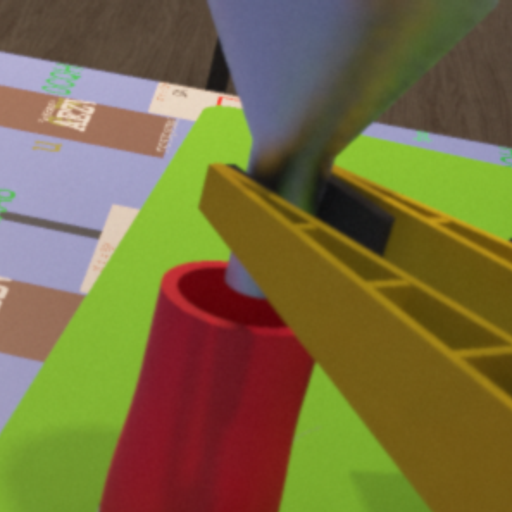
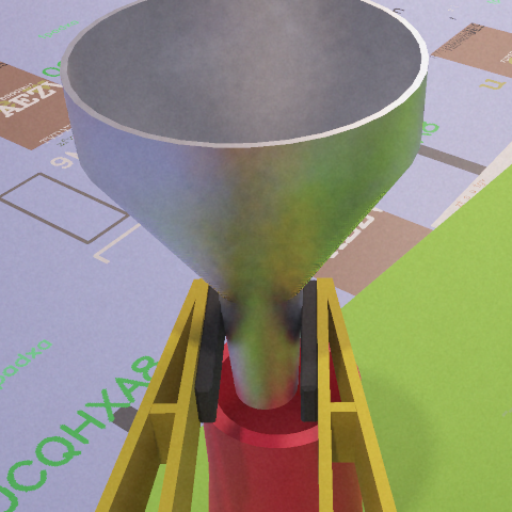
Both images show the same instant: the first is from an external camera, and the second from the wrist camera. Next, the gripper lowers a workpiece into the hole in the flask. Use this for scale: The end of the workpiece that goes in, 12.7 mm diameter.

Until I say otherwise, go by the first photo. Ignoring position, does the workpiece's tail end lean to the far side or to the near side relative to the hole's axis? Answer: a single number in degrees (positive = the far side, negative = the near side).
0.0
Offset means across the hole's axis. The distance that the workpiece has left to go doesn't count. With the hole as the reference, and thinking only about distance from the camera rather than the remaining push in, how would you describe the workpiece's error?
Closer to the camera than the target
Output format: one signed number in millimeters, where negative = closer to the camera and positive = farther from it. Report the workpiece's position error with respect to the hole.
-5.0
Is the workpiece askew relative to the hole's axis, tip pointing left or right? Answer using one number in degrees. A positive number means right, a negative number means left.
0.0
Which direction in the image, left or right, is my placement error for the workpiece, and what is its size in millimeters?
Right, 1.3 mm
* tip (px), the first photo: [257, 284]
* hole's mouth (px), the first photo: [245, 296]
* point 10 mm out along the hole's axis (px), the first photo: [260, 239]
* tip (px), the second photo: [266, 385]
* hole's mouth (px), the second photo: [280, 382]
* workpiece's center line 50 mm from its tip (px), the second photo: [250, 113]
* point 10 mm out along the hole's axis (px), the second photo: [278, 340]
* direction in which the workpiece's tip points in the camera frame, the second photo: [0.00, 0.77, 0.63]
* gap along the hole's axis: 4.6 mm
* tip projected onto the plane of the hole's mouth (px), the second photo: [267, 403]
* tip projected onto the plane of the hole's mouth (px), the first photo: [250, 310]
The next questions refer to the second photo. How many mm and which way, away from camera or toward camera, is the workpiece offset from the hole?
4.6 mm toward the camera.
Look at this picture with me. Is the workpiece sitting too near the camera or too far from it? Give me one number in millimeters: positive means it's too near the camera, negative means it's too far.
+4.6 mm
